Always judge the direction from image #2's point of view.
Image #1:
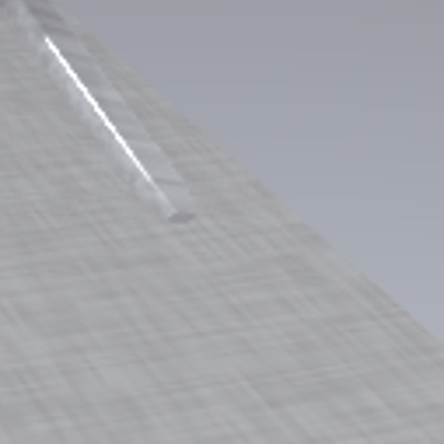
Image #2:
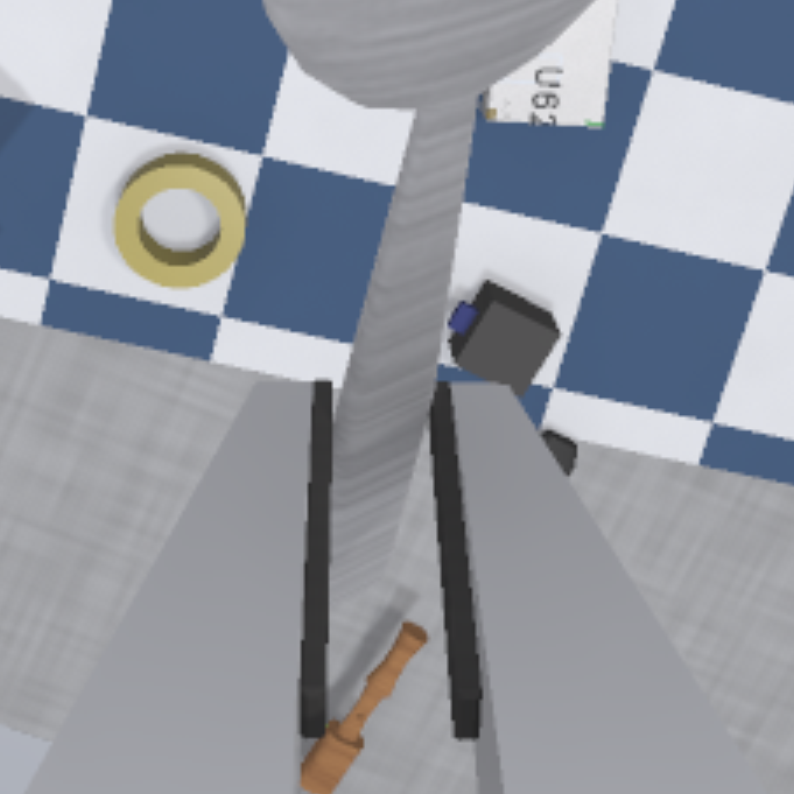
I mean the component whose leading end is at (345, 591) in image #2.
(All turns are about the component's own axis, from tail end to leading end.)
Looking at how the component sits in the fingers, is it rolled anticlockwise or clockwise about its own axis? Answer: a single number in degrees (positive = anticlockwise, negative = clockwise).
27.7
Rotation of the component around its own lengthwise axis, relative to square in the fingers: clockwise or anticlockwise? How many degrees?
Anticlockwise, 27.7°
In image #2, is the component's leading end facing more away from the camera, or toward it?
Away
